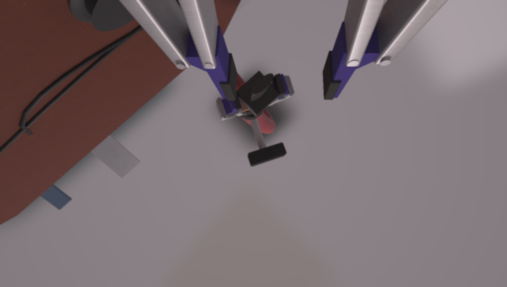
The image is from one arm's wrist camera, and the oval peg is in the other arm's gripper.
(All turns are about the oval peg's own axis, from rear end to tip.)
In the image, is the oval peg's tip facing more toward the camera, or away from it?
Toward

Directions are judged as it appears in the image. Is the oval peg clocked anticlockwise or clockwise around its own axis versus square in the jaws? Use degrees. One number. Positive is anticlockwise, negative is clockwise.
24
